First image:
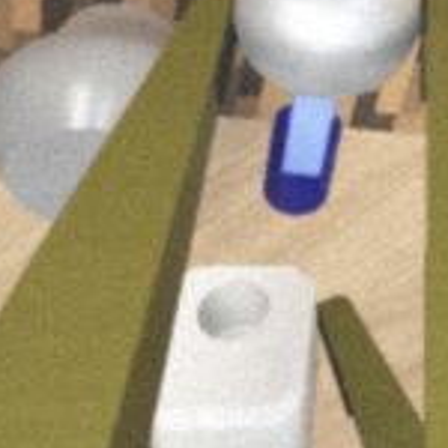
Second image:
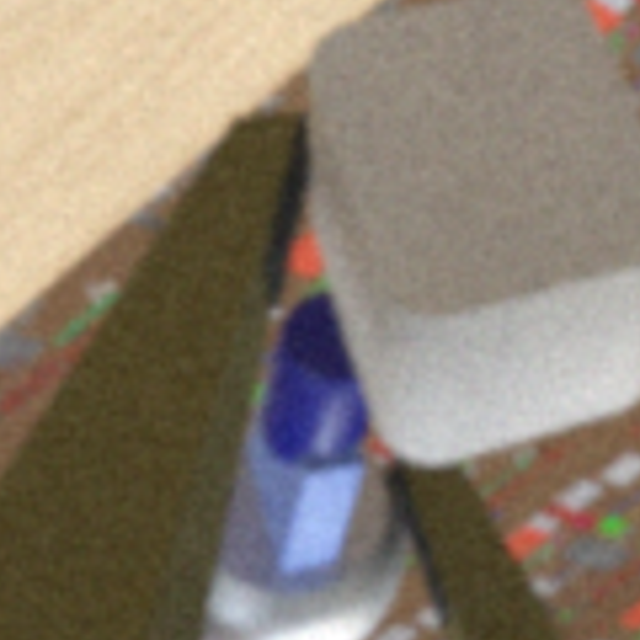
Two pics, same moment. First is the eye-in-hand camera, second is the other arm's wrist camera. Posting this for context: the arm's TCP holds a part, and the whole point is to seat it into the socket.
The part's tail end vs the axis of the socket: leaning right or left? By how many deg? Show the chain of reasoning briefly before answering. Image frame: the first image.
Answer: Tip at x=295, y=191
30 mm back along its center line: x=320, y=61
If it were straight, that would be at x=287, y=59
The difference has a component of 32.4 px right
At about 6.35 px/mm, that's 32.4 / 6.35 = 5.1 mm
Its tail end leans asin(5.1 / 30) = 10° that way, so its tip points left
Answer: right, 10 degrees

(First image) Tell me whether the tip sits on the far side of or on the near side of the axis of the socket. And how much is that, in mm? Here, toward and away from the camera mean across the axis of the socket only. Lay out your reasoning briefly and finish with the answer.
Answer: The first image: tip at x=295, y=191, socket at x=233, y=309
The second image: tip at x=337, y=334, socket at x=472, y=259
Let g be the gap along the axis, d the offset away from the first image's camera, and s the offset to the right in the first image
s ≈ 12.3 mm
In the first image it looks 16.7 mm out along the axis: 0.62 g + 0.79 d - 0.04 s = 16.7
In the second image it looks 8.0 mm out along the axis: 0.57 g - 0.81 d + 0.13 s = 8.0
Solving: g = 19.9 mm, d = 6.1 mm
Answer: far side, 6.1 mm
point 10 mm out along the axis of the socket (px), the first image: x=228, y=271
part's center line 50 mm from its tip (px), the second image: x=267, y=585
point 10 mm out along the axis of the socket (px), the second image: x=468, y=318
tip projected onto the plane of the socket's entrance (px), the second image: x=335, y=218
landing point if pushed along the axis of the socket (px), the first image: x=300, y=268
